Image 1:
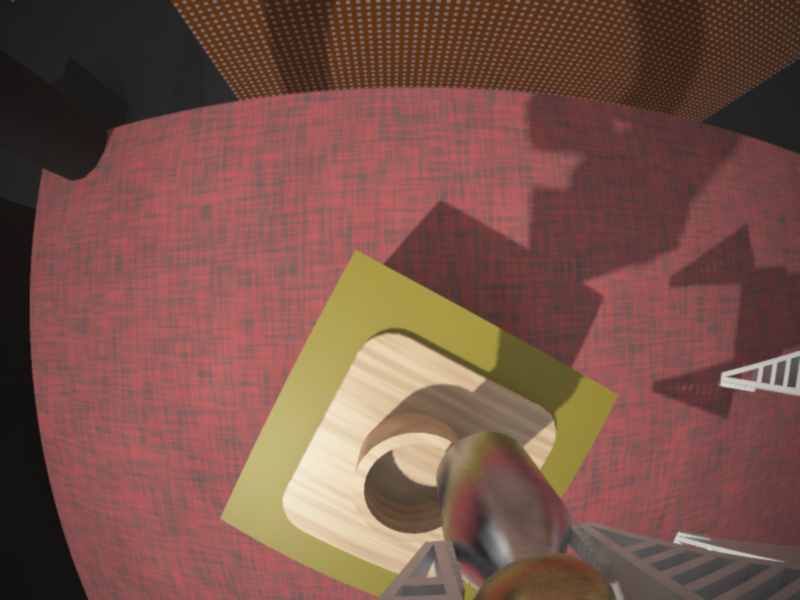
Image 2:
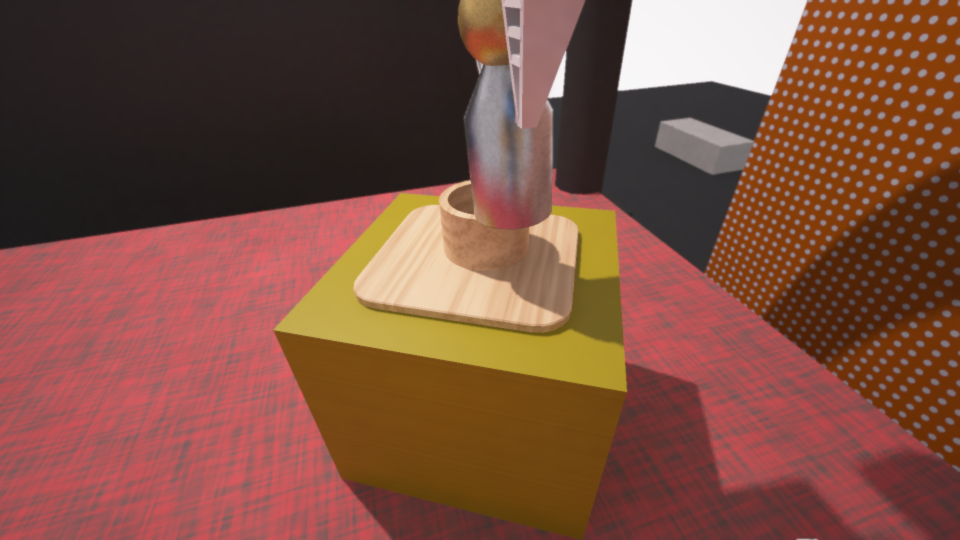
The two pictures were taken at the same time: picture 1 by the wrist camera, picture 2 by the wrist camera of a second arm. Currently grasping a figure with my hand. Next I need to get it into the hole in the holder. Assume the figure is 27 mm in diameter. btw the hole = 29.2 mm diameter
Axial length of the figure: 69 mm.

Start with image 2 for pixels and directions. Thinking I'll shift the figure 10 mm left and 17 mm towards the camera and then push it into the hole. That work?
No. That move goes the wrong way. Tilt the figure's back end 4° right, pivoting on its leading end. Move the figure 10 mm left and 17 mm away from the camera. Then guide it straight in.
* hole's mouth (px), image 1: (415, 491)
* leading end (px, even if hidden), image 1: (484, 475)
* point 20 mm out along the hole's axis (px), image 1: (420, 525)
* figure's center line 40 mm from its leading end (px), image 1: (518, 562)
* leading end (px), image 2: (512, 211)
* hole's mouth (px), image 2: (484, 197)
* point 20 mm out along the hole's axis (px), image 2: (483, 146)
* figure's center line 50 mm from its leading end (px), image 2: (504, 50)
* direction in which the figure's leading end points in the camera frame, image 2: [0.10, 0.83, 0.55]
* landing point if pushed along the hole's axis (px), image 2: (512, 217)
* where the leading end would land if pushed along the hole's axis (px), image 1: (482, 472)

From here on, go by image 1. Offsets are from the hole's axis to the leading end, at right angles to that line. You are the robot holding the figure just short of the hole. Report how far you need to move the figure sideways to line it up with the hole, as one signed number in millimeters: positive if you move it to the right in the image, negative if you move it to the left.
-20 mm
